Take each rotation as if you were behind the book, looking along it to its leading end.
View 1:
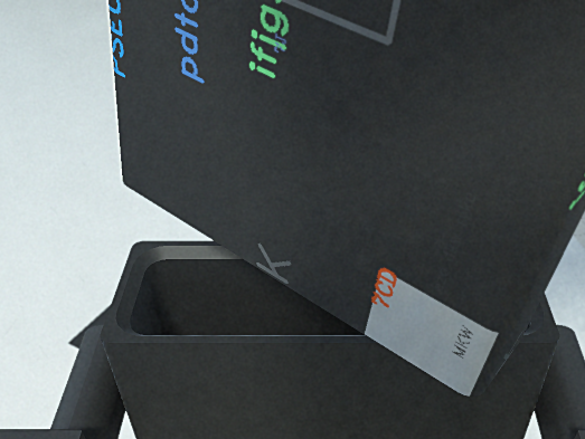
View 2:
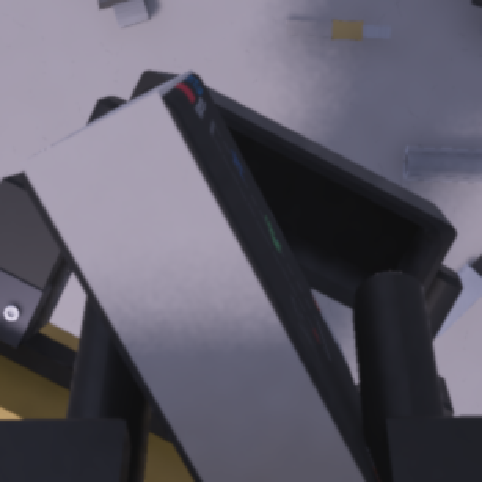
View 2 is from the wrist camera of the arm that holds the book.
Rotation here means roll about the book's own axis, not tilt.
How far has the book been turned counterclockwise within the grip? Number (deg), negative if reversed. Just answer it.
27.1
